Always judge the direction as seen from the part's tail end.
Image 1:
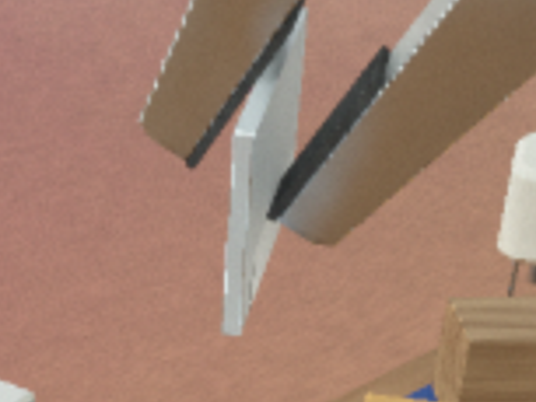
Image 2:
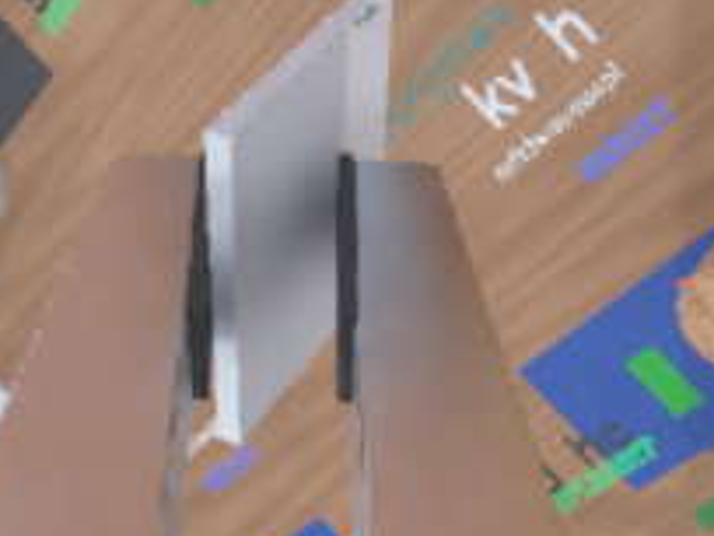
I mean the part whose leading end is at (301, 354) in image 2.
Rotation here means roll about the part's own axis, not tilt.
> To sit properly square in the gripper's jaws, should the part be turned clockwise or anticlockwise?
Anticlockwise
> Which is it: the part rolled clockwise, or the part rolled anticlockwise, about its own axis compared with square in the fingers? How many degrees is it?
Clockwise, 30 deg
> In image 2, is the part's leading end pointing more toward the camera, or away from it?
Away
